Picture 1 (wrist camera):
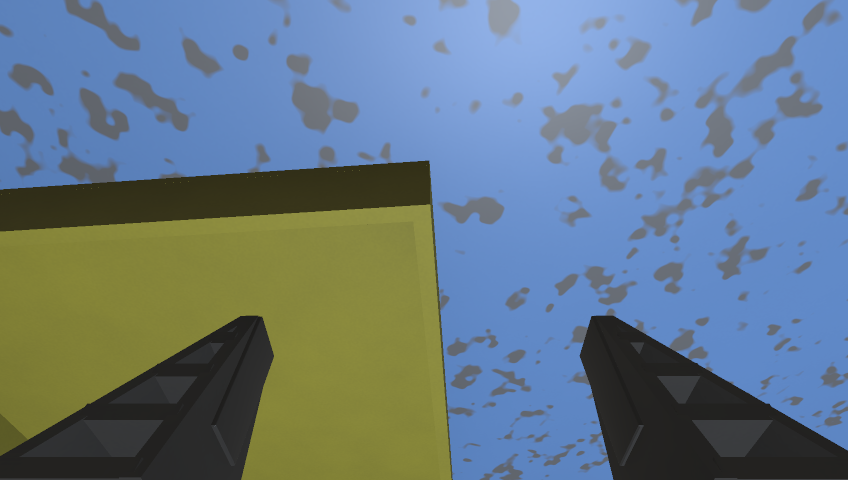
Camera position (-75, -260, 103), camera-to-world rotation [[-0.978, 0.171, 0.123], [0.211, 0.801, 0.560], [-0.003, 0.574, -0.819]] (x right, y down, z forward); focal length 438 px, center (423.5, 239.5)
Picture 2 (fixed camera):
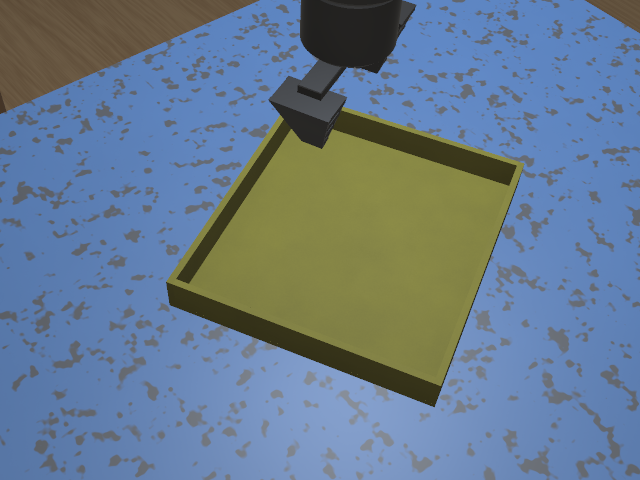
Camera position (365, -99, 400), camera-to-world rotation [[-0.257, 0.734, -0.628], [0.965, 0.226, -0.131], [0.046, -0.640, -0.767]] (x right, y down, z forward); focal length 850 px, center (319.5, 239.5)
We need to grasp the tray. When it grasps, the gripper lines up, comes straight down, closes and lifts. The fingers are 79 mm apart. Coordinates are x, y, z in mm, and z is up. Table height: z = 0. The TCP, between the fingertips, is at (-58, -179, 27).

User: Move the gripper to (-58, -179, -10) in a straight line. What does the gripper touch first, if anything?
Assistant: The tray
